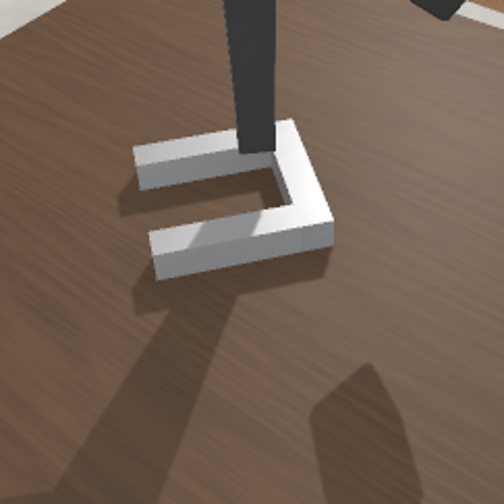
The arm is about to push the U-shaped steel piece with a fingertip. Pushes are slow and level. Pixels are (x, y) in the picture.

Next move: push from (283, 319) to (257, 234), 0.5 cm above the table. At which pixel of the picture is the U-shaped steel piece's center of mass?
(244, 191)

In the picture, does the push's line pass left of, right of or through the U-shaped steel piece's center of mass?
Through it

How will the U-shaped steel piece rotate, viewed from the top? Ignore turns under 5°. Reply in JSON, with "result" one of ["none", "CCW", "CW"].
{"result": "none"}
